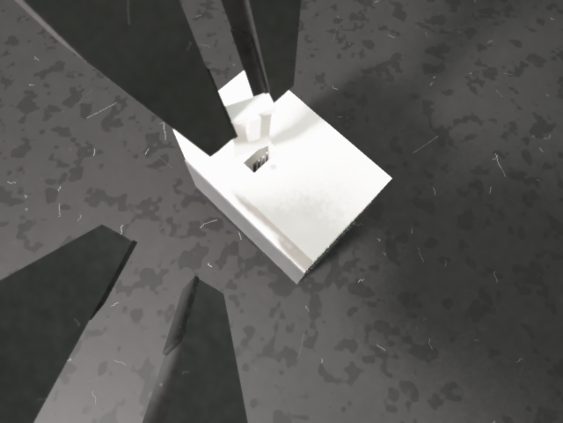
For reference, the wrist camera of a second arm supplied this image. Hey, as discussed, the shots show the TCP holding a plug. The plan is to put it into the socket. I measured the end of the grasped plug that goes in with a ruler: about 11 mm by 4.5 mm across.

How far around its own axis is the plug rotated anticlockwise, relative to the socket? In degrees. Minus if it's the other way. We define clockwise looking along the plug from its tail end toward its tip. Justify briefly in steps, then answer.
Across its tip, its midline runs from x=231, y=151 to x=265, y=140
Matched to the socket, that would run from x=235, y=157 to x=261, y=135
So it's rolled about 22° clockwise
=> -22

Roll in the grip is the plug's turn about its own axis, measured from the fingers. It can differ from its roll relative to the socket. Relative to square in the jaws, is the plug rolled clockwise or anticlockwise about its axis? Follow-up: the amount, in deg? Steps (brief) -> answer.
Across its tip, its midline runs from x=231, y=151 to x=265, y=140
Square in the fingers, that would run from x=235, y=157 to x=261, y=135
So it's rolled about 22° clockwise
=> Clockwise, 22°

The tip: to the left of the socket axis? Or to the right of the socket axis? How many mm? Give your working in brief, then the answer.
Tip at x=248, y=146, socket at x=261, y=156
Gap along the axis ≈ 9.5 mm
Pushed straight in, it lands at x=249, y=159
Its miss has a component of 11.7 px to the left
Scale that way ≈ 3.05 px/mm
Offset = 11.7 / 3.05 = 3.8 mm
=> Left, 3.8 mm

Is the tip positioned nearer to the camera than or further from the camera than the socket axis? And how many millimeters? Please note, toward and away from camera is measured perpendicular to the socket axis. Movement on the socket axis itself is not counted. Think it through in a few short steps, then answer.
Tip at x=248, y=146, socket at x=261, y=156
Gap along the axis ≈ 9.5 mm
Pushed straight in, it lands at x=249, y=159
Its miss has a component of 2.9 px nearer to the camera
Scale that way ≈ 2.78 px/mm
Offset = 2.9 / 2.78 = 1.0 mm
=> Nearer, 1.0 mm

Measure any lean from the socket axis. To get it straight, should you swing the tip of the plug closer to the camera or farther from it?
farther

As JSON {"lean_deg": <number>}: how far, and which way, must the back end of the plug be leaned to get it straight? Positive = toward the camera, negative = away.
{"lean_deg": 2}

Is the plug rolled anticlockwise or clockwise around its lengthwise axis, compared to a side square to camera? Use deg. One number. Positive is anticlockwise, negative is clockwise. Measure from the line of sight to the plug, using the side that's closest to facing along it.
23

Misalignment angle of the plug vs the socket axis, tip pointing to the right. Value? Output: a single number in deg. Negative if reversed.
-2
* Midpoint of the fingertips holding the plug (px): x=246, y=117
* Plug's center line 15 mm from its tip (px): x=249, y=117
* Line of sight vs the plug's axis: 30°
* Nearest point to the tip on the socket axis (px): x=261, y=142
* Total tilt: 3°
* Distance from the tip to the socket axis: 4.0 mm
